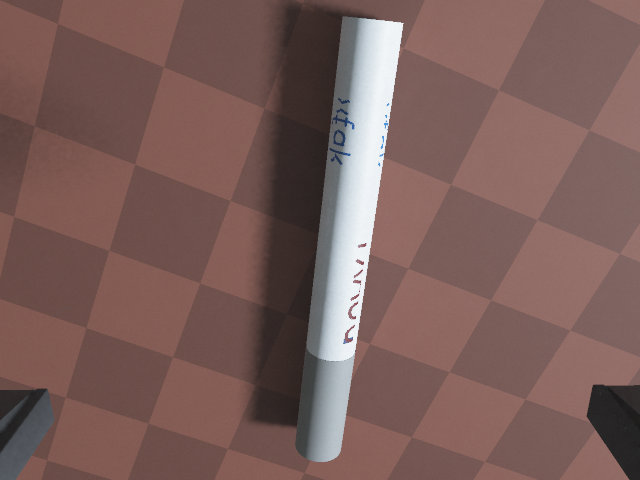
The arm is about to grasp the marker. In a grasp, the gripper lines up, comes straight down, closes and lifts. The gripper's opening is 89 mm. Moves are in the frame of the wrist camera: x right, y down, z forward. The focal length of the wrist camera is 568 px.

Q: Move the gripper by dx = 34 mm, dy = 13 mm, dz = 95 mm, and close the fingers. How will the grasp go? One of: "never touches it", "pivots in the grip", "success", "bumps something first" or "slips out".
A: success

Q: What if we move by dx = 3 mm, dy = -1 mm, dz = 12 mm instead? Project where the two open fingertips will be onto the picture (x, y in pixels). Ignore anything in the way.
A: (98, 380) and (573, 376)

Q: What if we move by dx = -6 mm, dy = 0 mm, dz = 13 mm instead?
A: (53, 383) and (522, 379)
